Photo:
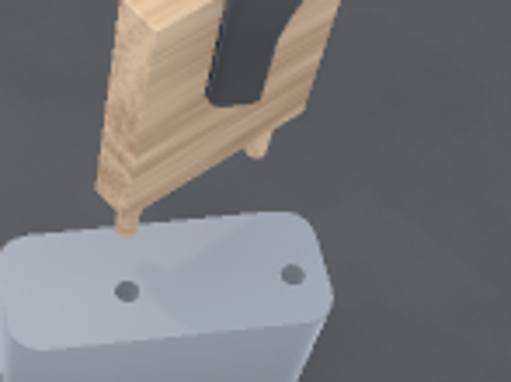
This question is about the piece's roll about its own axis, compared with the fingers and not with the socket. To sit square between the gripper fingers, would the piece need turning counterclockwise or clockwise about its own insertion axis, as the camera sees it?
Clockwise

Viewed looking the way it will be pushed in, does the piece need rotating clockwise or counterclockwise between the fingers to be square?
clockwise

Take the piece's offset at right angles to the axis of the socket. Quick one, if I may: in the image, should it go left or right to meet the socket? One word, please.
right

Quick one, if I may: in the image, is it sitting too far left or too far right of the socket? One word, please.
left

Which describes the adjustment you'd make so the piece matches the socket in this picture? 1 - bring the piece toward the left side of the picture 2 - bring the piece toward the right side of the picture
2

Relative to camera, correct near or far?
Near

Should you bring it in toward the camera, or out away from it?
In toward the camera

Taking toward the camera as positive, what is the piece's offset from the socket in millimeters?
-16.2 mm

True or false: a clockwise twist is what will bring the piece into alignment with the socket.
True
